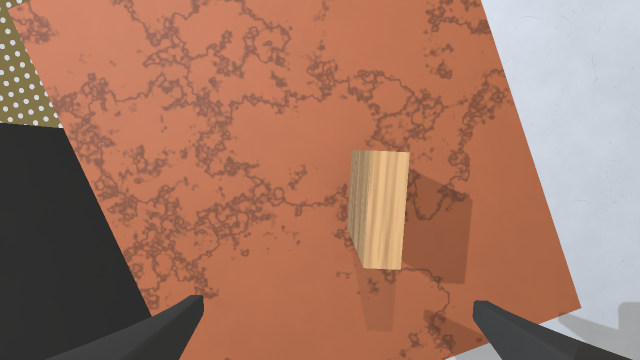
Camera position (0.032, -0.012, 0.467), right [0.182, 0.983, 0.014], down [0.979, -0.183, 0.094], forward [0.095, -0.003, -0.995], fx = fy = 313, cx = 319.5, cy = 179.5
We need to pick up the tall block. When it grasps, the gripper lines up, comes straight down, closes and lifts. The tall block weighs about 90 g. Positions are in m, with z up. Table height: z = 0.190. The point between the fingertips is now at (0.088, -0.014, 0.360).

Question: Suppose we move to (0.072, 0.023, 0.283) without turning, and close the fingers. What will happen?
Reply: It's held firmly, and lifts cleanly.
